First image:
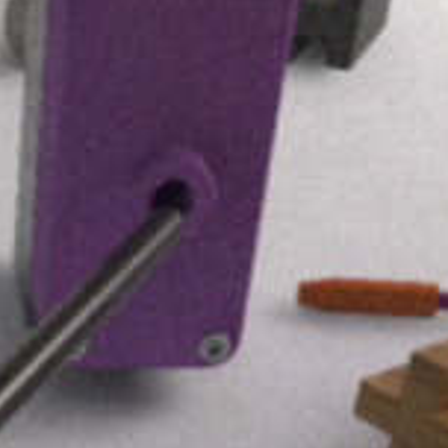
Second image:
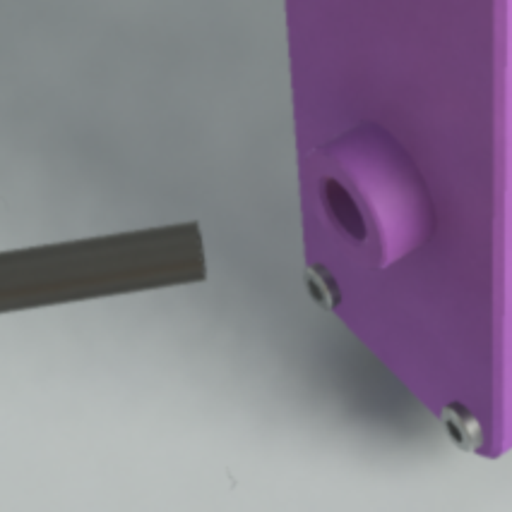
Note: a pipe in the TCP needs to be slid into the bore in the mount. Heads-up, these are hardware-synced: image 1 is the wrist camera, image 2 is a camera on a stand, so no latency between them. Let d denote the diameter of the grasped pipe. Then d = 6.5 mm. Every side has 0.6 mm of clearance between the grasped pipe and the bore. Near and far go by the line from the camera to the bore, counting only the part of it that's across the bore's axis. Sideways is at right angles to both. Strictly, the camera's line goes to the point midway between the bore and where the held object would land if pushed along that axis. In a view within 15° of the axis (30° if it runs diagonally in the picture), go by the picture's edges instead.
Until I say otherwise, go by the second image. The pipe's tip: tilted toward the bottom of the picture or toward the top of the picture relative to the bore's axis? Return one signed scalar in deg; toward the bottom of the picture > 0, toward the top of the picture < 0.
21
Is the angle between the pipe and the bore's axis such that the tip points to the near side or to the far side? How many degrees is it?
Near side, 23°
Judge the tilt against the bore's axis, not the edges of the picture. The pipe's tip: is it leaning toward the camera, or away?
toward
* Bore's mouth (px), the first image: (173, 201)
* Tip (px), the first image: (166, 227)
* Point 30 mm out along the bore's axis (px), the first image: (203, 270)
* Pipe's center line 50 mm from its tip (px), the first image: (34, 362)
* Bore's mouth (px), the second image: (342, 211)
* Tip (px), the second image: (201, 250)
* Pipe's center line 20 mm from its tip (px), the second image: (14, 280)
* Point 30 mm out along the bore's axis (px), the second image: (108, 348)
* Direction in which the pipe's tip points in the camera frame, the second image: [0.99, -0.15, 0.04]
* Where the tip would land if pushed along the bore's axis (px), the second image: (320, 182)
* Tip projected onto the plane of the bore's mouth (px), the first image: (152, 193)
